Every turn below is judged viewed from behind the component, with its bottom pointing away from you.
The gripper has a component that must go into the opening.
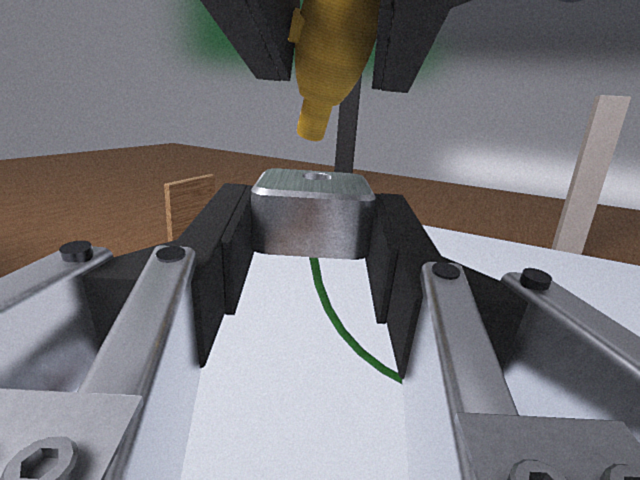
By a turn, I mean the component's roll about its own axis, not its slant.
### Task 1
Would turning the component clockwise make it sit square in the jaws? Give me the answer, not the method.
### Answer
Yes
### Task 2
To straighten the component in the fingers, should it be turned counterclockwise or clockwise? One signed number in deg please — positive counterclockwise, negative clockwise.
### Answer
-9
